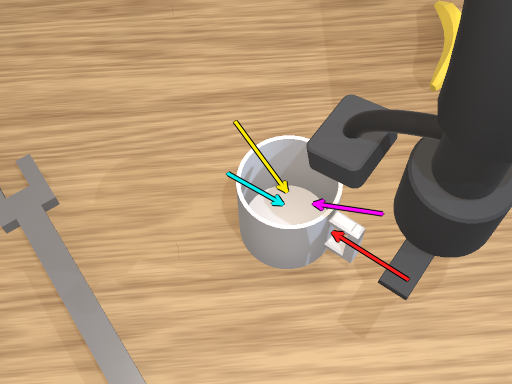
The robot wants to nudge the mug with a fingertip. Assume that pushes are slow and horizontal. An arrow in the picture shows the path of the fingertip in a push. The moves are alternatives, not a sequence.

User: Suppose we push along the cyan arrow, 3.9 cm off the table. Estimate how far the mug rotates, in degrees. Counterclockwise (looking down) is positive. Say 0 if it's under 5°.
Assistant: 0

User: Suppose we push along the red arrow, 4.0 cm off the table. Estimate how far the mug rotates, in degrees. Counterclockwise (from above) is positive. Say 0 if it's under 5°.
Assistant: 0
